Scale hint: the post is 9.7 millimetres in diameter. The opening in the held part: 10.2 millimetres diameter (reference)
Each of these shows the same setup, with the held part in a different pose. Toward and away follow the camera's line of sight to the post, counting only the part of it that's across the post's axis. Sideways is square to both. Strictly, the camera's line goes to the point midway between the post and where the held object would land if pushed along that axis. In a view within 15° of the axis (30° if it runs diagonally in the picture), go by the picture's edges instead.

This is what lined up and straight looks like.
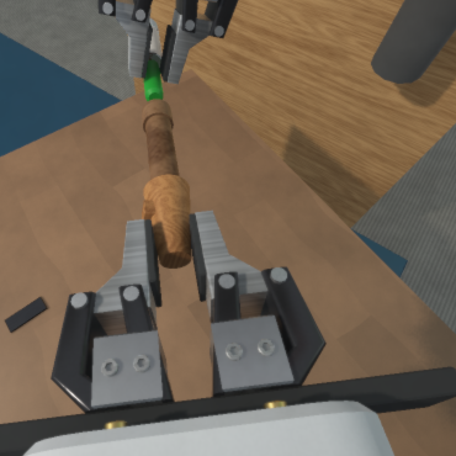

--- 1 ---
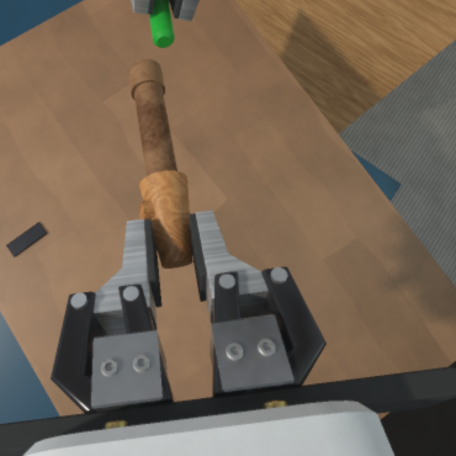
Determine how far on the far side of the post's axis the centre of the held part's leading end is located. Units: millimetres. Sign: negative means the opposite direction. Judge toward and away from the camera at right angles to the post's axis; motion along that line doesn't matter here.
4

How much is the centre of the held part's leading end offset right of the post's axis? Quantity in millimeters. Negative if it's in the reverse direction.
-10

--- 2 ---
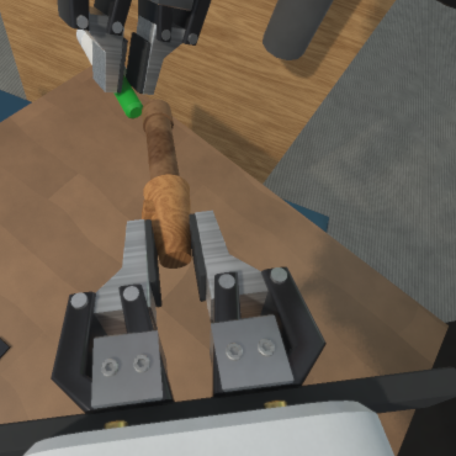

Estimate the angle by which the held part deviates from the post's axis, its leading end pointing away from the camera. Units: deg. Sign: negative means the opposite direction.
11

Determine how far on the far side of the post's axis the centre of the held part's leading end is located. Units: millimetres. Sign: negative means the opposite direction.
5

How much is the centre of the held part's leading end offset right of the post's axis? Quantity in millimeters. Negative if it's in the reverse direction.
9

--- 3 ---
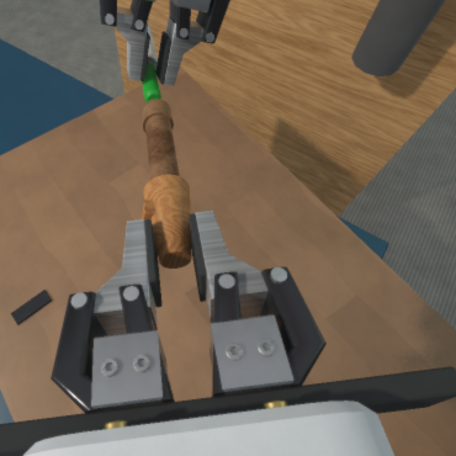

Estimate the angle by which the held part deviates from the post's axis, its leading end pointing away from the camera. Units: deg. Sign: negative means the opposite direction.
1

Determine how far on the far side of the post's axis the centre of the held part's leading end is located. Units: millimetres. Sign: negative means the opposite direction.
-11

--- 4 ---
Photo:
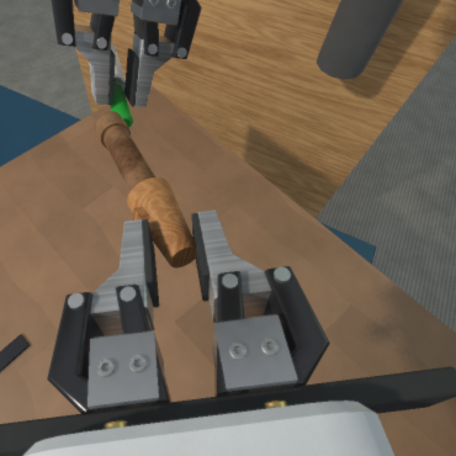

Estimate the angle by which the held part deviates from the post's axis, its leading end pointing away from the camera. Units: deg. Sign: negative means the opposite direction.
0

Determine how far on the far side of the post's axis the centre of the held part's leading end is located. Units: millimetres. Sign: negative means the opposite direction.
-4

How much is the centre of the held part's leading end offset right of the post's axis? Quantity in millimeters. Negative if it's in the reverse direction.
-8

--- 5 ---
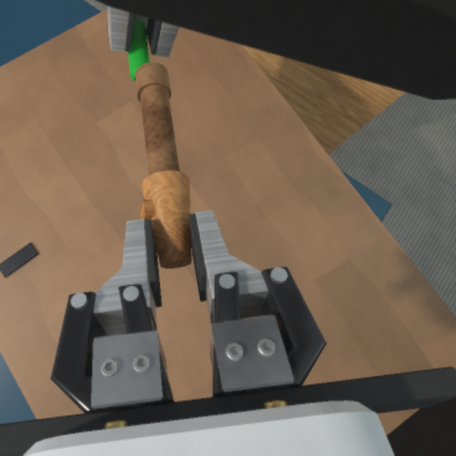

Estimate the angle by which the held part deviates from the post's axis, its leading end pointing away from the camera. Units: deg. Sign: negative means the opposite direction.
0

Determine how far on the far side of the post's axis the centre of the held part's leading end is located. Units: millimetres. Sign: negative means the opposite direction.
-1

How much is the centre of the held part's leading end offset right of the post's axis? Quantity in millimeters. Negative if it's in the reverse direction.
5

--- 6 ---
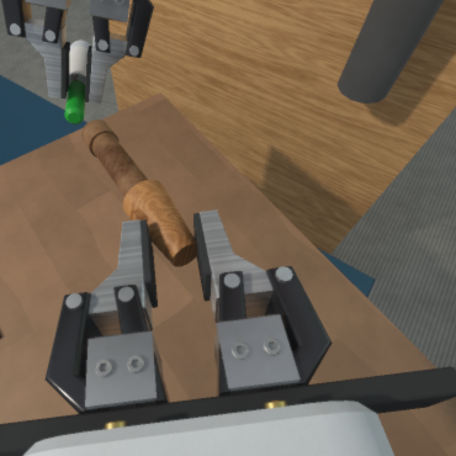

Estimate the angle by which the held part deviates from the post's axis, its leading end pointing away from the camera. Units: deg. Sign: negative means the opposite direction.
7

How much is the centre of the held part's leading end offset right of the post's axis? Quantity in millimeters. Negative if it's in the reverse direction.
11

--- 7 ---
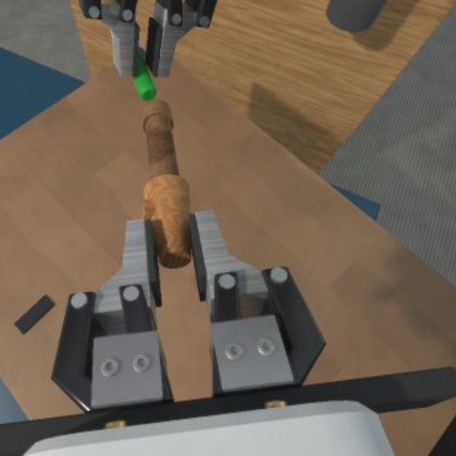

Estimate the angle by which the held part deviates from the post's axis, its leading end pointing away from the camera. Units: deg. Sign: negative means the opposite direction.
8

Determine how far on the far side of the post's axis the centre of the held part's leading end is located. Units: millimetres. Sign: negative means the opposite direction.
-1

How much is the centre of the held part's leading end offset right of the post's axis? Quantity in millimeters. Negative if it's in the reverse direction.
1
